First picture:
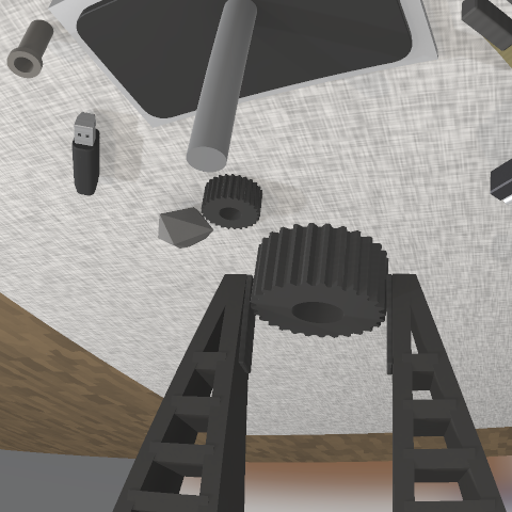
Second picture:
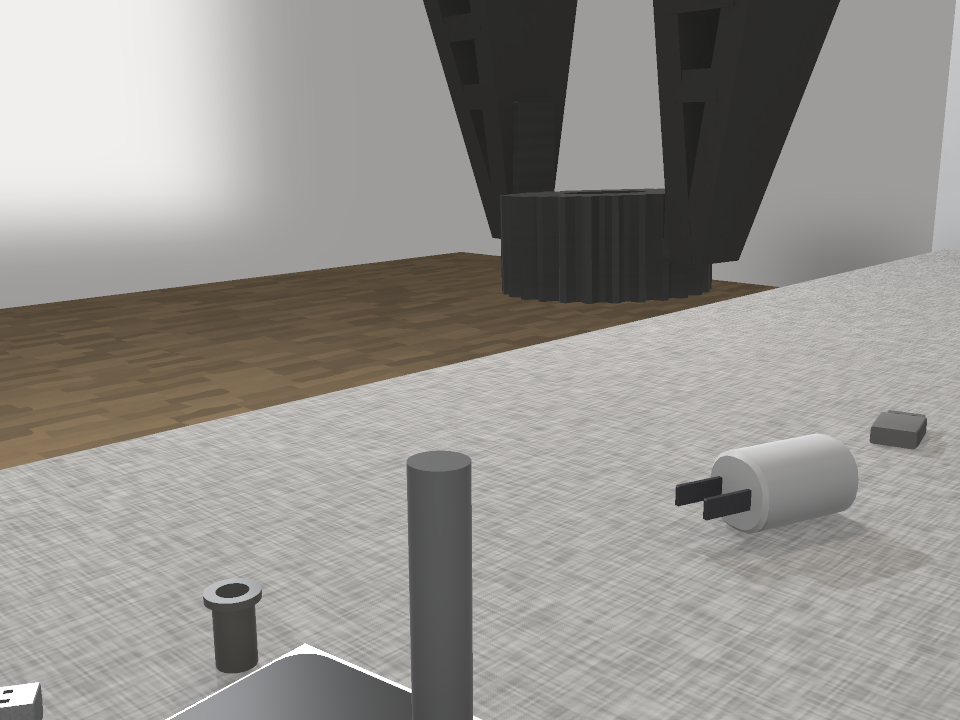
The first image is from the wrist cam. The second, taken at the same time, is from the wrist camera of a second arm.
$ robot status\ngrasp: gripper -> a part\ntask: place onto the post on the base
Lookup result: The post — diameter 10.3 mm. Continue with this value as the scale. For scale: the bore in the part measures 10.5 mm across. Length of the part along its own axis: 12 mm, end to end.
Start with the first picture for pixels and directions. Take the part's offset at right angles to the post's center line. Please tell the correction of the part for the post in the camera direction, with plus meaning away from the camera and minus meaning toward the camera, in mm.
+12.7 mm

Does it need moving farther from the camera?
Yes.

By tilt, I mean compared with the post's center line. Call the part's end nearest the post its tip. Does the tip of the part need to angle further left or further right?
Further left

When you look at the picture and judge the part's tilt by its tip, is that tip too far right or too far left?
The tip is too far right.

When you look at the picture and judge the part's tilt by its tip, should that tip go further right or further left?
The tip should go further left.

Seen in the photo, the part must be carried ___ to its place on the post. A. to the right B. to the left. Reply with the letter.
B
